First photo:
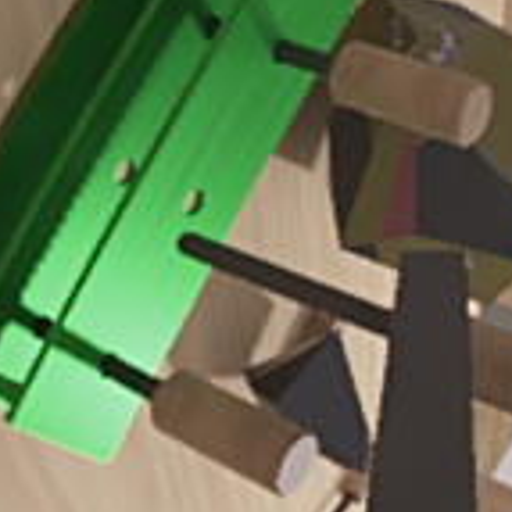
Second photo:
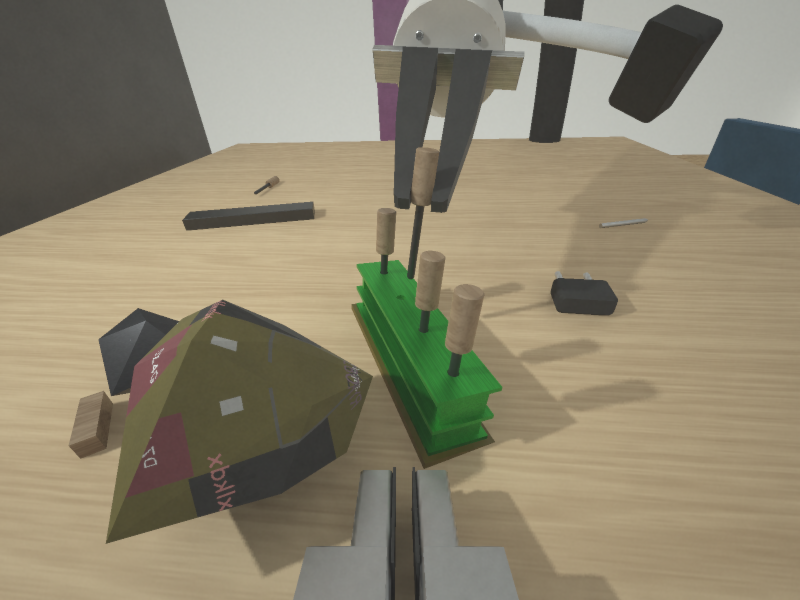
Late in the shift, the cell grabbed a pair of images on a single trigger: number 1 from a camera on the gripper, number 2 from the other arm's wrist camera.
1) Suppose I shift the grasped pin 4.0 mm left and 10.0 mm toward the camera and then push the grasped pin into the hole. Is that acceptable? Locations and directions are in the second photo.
Not yet. Swing the grasped pin's tail end 2 degrees left, pivoting on its tip. Then make that move, and push it straight in.
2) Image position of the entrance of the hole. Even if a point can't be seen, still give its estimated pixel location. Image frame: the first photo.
[194, 203]
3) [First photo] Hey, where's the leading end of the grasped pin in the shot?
[179, 239]
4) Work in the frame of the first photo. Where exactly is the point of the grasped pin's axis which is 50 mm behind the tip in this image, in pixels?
[466, 354]
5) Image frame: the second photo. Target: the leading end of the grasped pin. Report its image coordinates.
[410, 279]
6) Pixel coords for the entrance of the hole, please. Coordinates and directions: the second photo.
[401, 297]
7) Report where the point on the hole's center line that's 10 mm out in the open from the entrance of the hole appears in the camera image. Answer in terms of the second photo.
[402, 280]
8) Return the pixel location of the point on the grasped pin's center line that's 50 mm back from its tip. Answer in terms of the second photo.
[423, 185]
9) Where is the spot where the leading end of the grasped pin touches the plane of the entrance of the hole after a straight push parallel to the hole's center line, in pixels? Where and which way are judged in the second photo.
[409, 288]
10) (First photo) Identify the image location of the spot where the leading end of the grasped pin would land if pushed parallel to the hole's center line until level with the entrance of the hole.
[149, 226]
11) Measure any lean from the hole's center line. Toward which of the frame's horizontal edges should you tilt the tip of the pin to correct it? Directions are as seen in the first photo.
Toward the top edge
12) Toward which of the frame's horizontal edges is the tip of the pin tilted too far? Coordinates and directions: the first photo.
Toward the bottom edge
